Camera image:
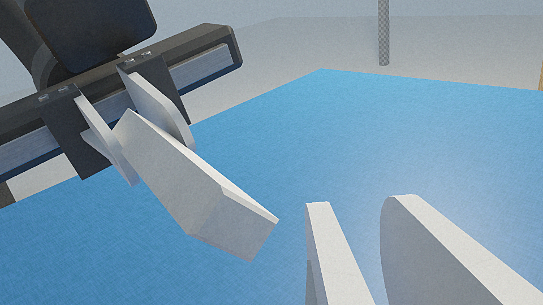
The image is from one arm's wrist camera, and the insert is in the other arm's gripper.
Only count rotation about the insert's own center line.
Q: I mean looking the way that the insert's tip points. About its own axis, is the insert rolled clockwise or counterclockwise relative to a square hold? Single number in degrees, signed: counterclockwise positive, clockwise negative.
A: -30
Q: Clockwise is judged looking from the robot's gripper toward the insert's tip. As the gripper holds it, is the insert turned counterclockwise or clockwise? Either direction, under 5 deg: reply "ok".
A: clockwise
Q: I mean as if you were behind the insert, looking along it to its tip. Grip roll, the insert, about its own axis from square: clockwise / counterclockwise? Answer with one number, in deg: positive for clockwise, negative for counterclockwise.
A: 30
